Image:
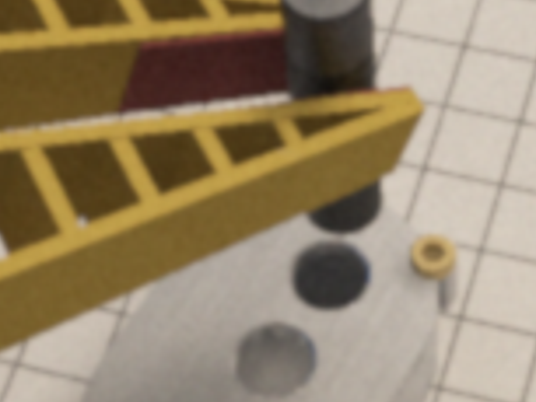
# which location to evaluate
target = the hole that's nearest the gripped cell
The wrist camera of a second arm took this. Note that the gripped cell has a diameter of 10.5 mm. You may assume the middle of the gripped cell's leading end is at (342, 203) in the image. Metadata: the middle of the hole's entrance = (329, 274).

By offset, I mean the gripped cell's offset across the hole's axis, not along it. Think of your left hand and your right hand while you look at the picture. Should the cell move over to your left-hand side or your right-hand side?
It should move over to the left-hand side.
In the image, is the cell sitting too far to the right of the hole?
Yes
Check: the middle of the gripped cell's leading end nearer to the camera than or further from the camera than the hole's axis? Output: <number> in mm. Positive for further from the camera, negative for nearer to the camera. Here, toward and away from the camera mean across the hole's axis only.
-2.0
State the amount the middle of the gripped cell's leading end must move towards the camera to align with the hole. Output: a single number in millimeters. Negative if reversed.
-2.0
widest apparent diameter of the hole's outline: 78 px
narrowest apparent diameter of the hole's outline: 66 px
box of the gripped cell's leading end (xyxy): [304, 171, 381, 235]
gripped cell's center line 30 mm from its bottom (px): (331, 61)
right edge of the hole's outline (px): (368, 271)
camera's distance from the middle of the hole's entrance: 27.4 cm
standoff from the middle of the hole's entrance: 20.6 mm
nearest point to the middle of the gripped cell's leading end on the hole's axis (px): (321, 192)
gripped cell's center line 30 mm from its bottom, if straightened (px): (331, 61)
